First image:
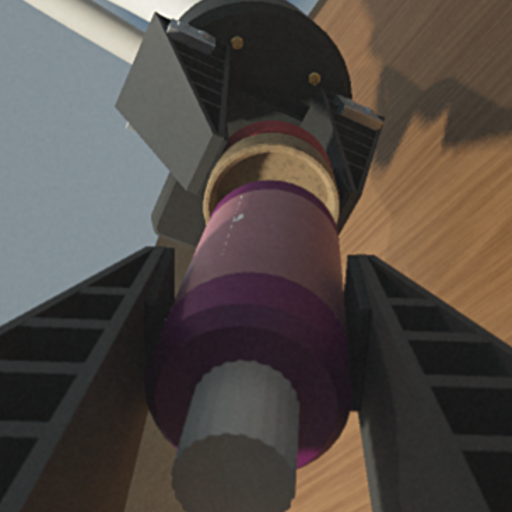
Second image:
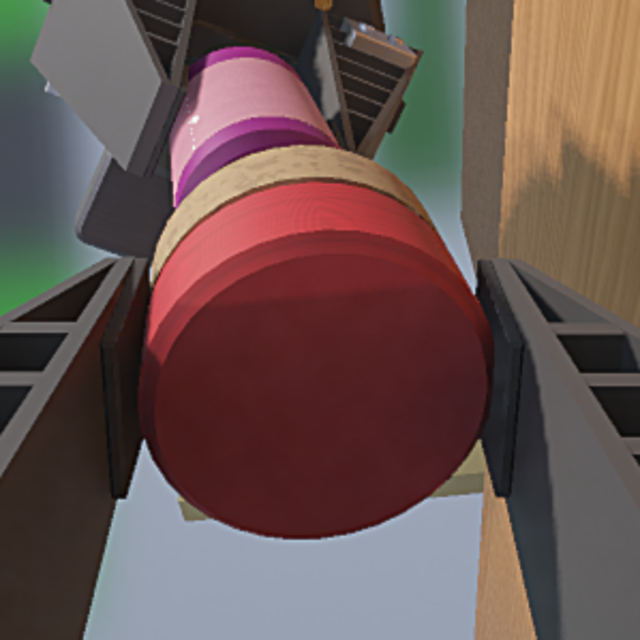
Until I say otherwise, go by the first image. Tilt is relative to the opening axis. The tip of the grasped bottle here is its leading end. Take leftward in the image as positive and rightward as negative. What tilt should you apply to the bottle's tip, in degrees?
4.0°
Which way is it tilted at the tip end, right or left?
right
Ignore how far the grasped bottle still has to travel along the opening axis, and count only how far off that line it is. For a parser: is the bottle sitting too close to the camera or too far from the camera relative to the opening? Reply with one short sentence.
It is too close to the camera.
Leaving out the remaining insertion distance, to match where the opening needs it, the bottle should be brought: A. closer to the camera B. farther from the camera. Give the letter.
B
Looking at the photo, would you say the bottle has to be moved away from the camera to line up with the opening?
Yes
